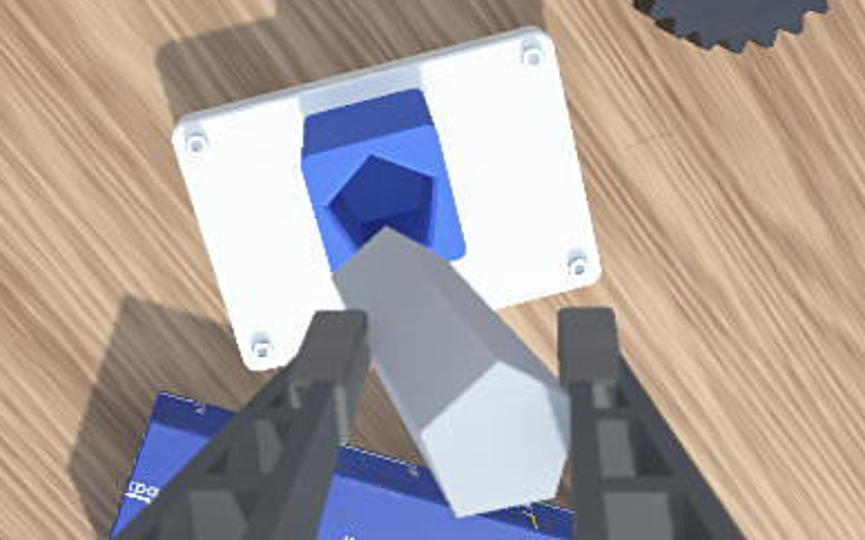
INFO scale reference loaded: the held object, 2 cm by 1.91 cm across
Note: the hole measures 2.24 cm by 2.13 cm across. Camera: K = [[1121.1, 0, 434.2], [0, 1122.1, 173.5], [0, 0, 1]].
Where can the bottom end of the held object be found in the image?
(390, 286)
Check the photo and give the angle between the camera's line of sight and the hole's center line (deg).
18°
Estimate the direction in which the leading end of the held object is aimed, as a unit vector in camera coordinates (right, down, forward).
[-0.27, -0.23, 0.94]
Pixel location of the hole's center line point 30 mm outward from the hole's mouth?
(393, 261)
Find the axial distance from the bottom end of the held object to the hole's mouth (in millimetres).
43.2 mm
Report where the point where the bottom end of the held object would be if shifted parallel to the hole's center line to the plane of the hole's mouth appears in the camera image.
(378, 205)
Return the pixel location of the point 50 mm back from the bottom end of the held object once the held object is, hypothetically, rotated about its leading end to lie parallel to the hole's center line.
(412, 438)
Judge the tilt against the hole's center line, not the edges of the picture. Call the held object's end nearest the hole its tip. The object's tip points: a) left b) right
a
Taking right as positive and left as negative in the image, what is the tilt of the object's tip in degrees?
-11°
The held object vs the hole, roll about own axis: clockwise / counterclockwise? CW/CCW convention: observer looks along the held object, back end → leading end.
Clockwise
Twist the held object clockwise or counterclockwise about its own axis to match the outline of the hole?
Counterclockwise
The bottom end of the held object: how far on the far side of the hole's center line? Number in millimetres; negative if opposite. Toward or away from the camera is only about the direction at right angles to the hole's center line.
-0.9
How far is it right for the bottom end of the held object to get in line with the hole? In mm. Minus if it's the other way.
1.2
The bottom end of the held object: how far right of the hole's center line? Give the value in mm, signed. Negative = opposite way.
-1.2
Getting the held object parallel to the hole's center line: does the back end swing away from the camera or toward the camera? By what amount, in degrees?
Away, 1°
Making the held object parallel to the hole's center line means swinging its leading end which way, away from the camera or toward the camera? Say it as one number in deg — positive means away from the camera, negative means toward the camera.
-1
